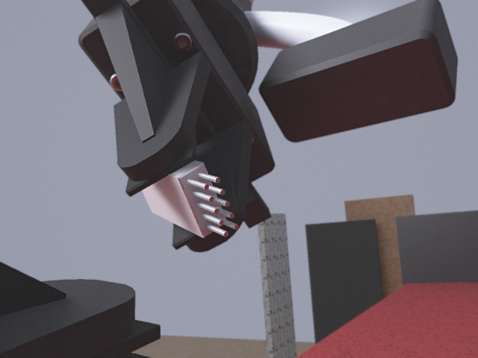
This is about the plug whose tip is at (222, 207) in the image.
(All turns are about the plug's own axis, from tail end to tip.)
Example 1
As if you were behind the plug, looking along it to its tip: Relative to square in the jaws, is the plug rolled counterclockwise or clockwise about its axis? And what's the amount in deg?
14 degrees counterclockwise
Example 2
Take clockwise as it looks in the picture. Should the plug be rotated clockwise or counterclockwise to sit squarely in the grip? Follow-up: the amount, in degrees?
14 degrees counterclockwise
